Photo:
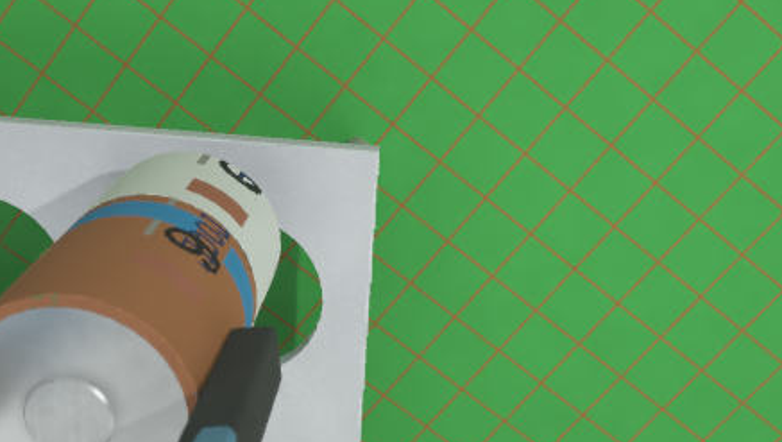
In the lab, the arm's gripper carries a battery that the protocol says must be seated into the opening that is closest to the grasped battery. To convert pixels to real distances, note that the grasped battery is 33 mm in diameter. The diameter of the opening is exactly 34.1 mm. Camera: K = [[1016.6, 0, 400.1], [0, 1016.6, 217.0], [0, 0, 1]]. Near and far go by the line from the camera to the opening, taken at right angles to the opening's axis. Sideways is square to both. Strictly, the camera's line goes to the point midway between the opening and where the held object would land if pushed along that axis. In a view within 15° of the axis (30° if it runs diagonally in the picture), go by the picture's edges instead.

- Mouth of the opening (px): (237, 296)
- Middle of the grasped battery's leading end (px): (191, 237)
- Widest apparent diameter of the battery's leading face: 183 px
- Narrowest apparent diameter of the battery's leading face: 163 px
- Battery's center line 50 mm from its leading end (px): (100, 371)
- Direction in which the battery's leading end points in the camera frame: [0.05, -0.34, 0.94]
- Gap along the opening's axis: 12.4 mm
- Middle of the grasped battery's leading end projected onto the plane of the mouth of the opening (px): (206, 216)
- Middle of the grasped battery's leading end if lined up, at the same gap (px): (224, 322)
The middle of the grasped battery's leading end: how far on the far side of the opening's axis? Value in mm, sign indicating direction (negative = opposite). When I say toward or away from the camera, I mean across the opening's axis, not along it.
-11.6
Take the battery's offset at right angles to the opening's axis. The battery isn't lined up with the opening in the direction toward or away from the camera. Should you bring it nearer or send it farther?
Farther
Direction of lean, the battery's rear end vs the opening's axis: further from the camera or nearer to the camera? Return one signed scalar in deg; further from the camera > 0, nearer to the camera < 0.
2.1
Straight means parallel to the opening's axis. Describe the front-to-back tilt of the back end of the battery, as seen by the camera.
Leaning away from the camera
